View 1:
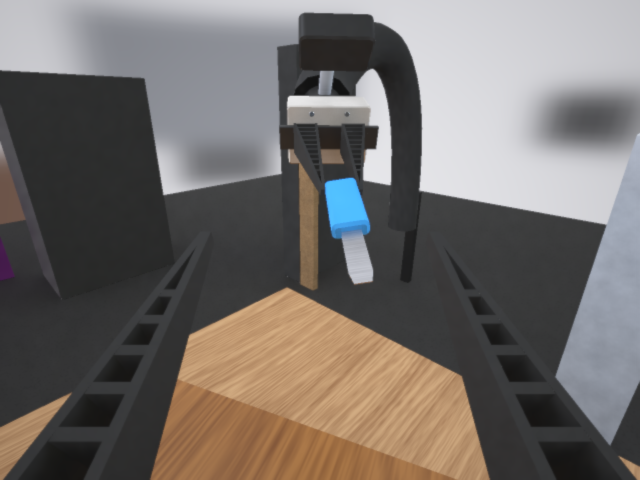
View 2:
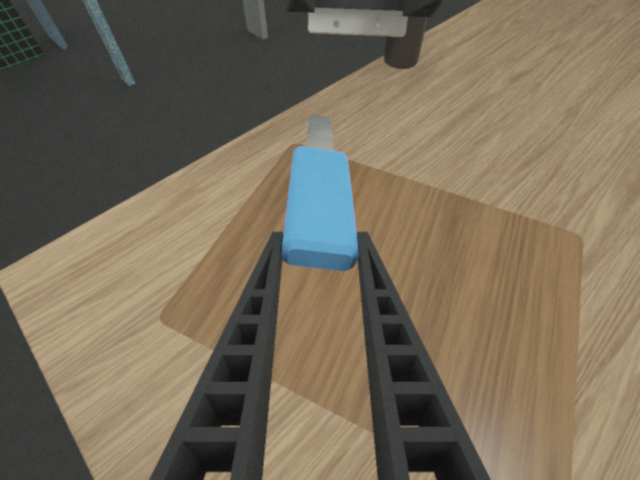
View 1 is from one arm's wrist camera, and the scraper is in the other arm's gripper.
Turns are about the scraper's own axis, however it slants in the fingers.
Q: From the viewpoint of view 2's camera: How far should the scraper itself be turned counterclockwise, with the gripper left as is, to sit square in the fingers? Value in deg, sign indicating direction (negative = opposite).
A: 9
